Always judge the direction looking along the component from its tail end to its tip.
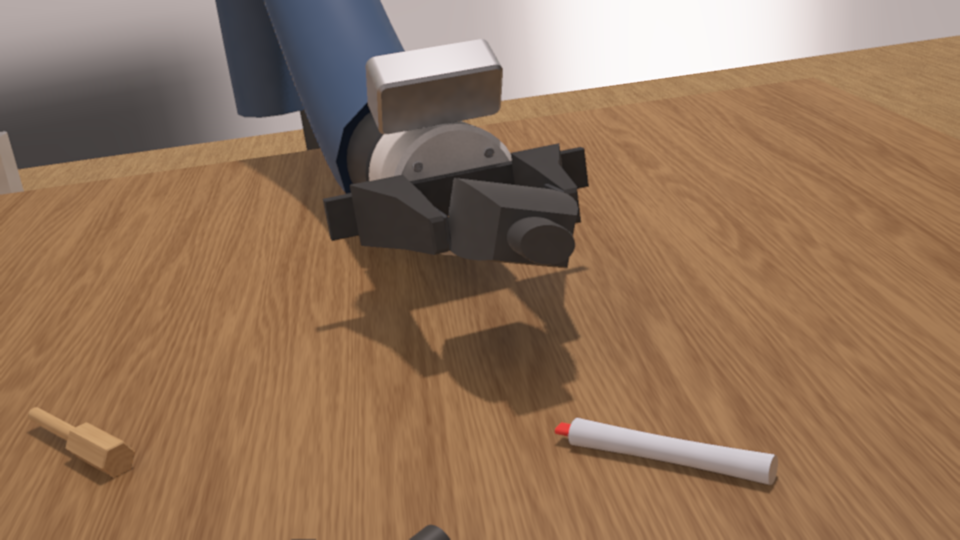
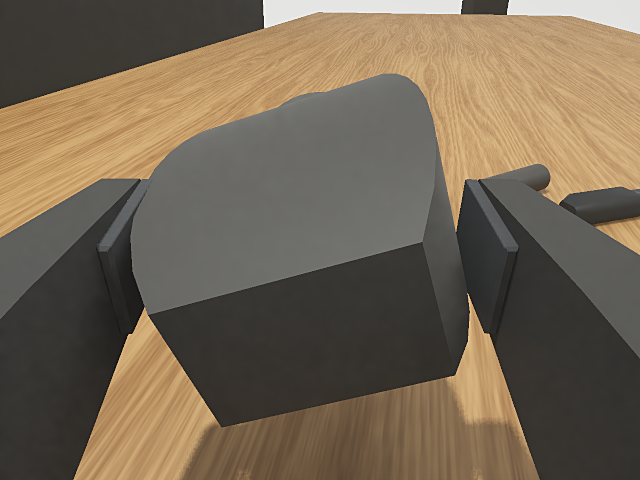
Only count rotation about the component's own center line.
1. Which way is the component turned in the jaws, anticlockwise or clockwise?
Anticlockwise

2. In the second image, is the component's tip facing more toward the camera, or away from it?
Away
